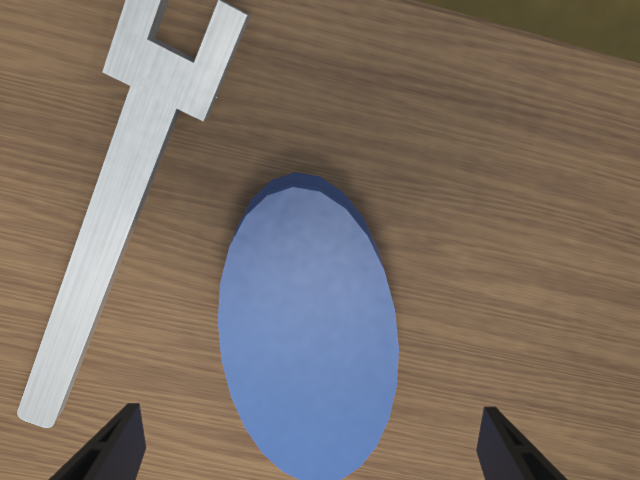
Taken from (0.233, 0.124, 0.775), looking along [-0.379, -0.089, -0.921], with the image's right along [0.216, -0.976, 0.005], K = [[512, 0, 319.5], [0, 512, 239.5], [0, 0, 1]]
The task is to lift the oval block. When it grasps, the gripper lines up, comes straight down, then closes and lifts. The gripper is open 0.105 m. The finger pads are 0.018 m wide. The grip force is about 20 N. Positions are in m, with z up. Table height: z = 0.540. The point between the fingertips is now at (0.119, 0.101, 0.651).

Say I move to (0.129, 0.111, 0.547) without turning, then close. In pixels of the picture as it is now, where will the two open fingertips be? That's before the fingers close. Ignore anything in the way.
(190, 253) and (405, 256)

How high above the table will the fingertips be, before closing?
0.007 m

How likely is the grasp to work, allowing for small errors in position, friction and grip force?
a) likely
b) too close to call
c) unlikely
a
